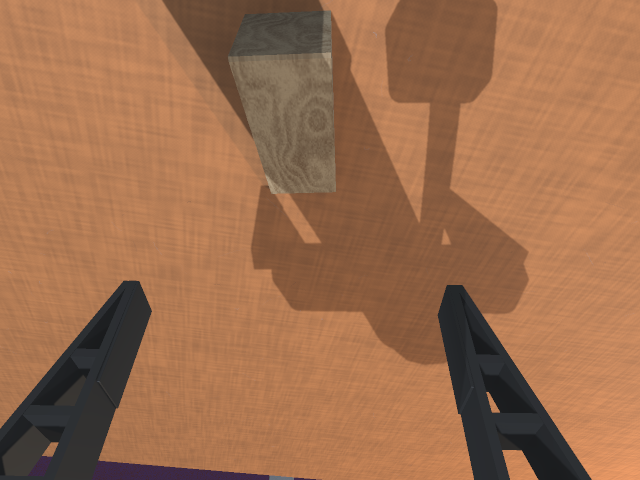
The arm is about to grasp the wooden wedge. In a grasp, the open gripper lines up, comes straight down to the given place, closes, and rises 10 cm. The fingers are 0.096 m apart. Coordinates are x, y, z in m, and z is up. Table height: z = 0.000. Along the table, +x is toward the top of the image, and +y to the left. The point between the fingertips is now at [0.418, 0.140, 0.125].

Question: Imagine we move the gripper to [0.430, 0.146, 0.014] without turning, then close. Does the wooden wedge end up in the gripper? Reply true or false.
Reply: true

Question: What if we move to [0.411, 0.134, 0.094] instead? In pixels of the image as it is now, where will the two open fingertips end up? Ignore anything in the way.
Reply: [189, 244] and [439, 247]

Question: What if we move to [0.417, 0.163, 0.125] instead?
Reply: [76, 297] and [369, 301]
